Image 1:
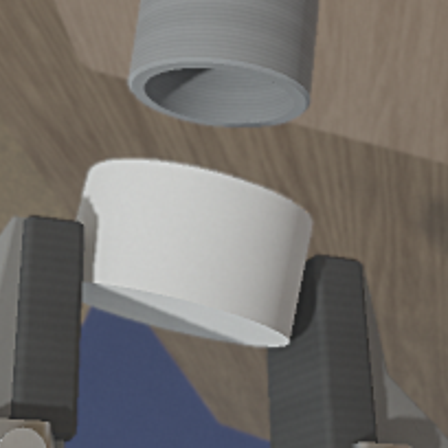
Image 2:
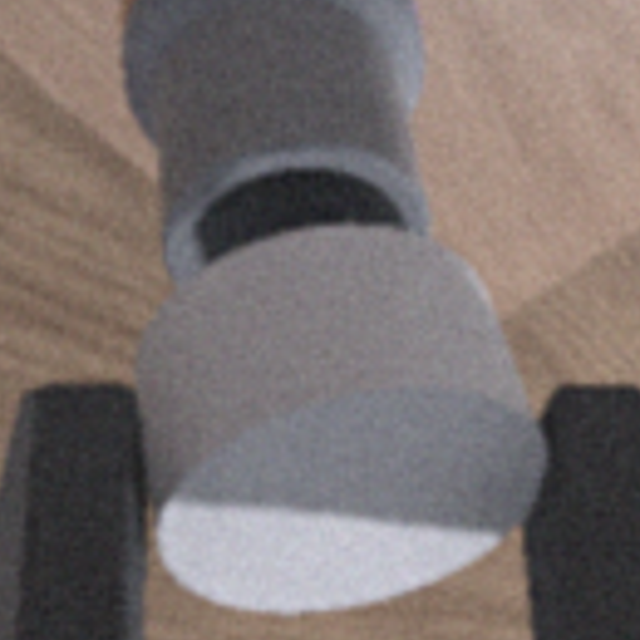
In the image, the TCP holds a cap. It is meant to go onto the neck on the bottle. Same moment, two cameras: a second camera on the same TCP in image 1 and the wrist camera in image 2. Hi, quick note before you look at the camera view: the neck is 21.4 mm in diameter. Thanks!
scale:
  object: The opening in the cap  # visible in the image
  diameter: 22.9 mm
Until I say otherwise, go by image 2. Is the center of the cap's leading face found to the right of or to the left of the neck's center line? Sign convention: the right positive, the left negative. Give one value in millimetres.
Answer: 0.2
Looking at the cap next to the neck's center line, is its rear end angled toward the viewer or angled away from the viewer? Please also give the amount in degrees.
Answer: Toward, 1.2°
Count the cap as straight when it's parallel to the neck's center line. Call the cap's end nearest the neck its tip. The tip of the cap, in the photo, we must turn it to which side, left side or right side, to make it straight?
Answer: right
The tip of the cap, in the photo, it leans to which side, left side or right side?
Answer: left
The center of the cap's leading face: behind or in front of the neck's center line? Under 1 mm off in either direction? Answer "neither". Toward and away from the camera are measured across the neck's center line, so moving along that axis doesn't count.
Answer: In front
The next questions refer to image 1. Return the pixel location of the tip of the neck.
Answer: [218, 97]
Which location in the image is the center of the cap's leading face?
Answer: [200, 199]
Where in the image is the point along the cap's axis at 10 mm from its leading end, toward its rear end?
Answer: [180, 283]
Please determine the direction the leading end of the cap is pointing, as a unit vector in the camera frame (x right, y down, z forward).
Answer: [0.24, -0.93, 0.29]
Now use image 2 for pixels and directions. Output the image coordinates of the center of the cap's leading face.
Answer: [314, 355]
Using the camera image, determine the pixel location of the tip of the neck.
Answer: [298, 249]
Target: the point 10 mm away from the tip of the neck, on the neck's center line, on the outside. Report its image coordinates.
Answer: [311, 348]
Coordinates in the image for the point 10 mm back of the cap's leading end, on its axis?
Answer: [344, 467]
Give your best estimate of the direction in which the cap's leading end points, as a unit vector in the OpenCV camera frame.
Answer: [-0.22, -0.80, 0.56]
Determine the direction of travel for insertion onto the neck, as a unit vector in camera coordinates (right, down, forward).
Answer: [-0.12, -0.83, 0.55]
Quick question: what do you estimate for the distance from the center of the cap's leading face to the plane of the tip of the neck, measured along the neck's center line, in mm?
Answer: 12.0 mm
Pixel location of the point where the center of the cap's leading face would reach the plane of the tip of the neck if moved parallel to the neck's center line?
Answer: [298, 233]
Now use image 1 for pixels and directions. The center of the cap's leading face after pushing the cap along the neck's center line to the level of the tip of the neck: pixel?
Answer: [212, 101]
